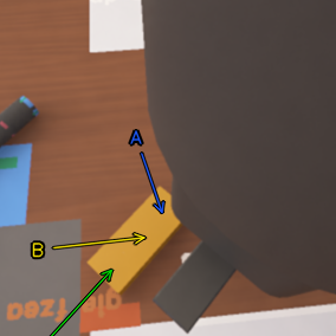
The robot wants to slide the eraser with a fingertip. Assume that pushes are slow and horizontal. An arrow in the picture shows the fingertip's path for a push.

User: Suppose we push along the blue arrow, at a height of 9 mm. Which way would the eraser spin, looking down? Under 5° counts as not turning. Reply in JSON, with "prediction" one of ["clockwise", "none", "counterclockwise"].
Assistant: {"prediction": "clockwise"}
